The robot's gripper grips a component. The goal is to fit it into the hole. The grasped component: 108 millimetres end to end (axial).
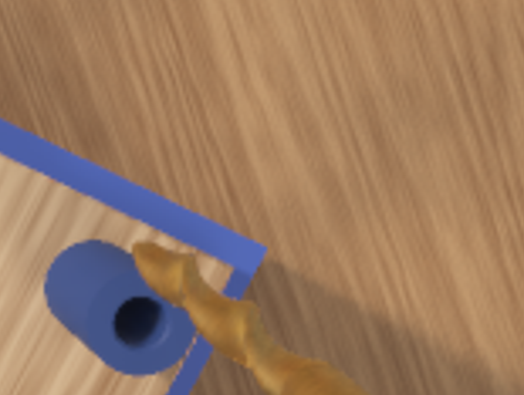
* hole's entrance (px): (141, 322)
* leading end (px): (154, 255)
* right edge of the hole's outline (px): (167, 323)
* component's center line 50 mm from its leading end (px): (279, 364)
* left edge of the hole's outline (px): (115, 322)
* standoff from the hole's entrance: 2.9 mm
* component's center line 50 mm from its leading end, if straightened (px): (267, 317)

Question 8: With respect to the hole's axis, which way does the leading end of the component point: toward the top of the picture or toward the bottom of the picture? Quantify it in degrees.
up, 8 degrees

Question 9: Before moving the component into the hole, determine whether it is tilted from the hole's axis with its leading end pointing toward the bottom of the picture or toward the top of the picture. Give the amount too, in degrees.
up, 8 degrees

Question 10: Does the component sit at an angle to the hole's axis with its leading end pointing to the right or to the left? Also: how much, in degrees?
left, 3 degrees

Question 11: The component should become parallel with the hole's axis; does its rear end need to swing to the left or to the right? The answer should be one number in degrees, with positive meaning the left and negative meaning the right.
3

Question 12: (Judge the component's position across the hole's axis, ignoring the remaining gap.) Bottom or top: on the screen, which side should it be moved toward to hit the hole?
bottom
